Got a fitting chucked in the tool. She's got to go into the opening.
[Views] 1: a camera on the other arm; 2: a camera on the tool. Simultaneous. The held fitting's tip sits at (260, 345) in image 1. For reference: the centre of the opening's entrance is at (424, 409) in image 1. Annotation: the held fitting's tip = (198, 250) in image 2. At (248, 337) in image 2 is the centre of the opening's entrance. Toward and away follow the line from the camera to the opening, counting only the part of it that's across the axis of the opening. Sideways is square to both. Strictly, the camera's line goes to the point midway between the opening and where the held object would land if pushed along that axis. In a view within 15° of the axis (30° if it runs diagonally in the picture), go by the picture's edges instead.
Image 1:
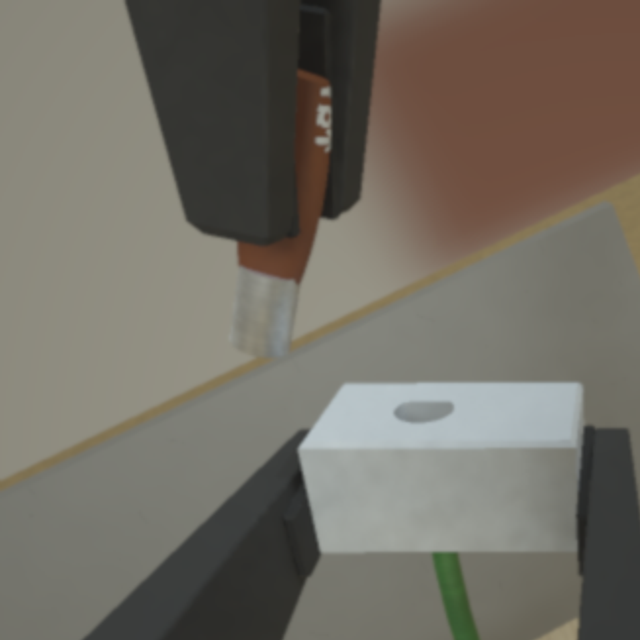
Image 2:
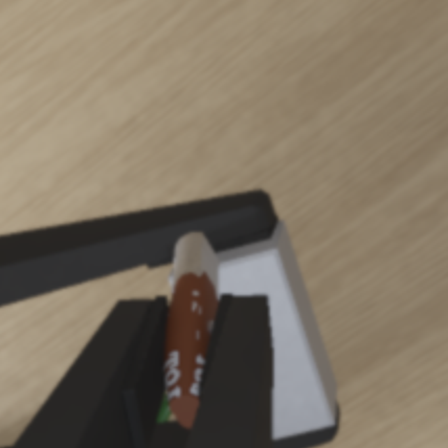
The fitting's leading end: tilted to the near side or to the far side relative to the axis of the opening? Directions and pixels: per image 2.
near side
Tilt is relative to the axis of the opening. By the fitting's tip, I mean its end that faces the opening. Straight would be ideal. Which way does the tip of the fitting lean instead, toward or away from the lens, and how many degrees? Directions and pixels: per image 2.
Toward the lens, 15°
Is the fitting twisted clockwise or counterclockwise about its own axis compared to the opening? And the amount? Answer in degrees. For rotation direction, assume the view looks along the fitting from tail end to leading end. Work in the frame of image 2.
6° counterclockwise
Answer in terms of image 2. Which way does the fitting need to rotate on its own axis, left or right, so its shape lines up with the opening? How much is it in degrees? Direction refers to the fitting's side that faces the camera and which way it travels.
6° right
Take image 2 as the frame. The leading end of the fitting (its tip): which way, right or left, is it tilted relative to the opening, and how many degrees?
Left, 12°
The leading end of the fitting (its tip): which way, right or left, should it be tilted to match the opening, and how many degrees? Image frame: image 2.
Right, 12°
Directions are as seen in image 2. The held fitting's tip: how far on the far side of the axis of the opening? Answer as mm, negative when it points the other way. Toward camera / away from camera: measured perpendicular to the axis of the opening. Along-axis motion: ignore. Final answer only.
-18
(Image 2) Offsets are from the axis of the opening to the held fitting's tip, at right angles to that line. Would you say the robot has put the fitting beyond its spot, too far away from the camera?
No
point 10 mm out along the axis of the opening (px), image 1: (416, 347)
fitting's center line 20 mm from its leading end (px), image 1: (279, 212)
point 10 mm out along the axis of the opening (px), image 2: (242, 360)
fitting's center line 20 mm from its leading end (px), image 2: (194, 327)
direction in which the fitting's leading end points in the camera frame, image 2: [-0.09, -0.68, 0.73]
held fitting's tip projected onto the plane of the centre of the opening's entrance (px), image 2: (208, 231)
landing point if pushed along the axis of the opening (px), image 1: (275, 411)
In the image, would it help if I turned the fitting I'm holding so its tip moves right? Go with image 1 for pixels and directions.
Yes
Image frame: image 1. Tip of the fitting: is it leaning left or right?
Left.
